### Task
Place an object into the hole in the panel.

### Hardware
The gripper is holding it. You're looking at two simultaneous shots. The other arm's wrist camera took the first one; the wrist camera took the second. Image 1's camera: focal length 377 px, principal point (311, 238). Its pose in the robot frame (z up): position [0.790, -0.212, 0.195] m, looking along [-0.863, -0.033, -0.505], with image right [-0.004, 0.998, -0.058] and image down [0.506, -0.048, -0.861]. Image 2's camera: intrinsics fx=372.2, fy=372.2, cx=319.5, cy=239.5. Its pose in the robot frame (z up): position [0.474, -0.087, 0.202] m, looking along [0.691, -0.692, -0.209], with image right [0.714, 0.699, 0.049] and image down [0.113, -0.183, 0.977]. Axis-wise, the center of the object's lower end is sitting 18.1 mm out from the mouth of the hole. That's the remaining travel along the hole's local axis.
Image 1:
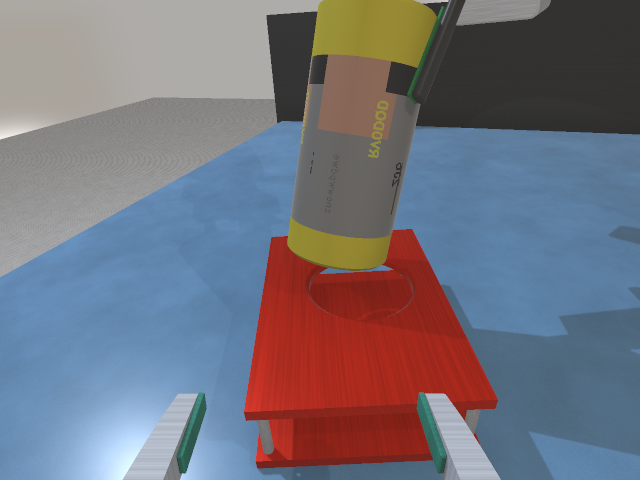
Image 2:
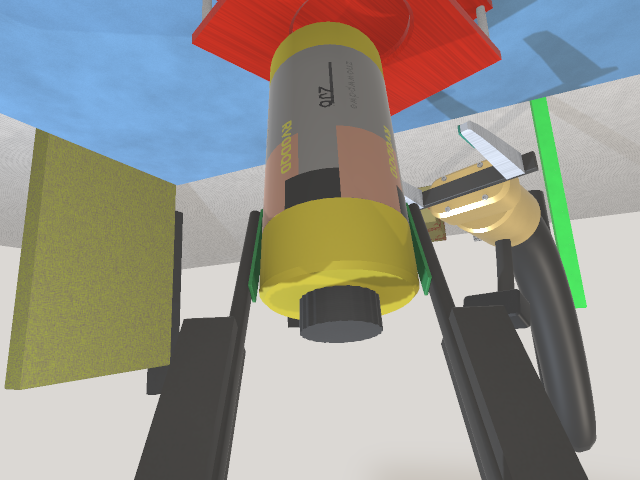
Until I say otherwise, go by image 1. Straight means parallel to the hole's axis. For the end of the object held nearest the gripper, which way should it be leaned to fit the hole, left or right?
left

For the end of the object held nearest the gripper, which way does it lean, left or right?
right

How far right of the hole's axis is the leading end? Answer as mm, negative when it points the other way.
-14.0

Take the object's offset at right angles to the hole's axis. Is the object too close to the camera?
No.

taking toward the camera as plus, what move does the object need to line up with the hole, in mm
+5.3 mm

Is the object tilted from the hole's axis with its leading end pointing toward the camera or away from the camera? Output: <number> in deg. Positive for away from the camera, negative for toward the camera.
-13

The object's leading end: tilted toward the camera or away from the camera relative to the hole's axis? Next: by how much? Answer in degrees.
13° toward

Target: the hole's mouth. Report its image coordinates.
(360, 282)

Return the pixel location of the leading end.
(336, 251)

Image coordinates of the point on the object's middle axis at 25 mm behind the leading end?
(343, 210)

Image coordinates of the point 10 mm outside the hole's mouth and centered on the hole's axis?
(360, 268)

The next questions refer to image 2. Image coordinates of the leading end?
(325, 74)

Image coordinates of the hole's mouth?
(350, 36)

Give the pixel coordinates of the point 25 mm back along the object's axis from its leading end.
(327, 107)

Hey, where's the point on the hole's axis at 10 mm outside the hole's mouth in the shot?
(352, 52)

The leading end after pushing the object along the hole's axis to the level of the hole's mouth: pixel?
(324, 44)

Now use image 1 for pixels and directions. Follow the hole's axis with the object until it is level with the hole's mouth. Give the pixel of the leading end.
(336, 276)
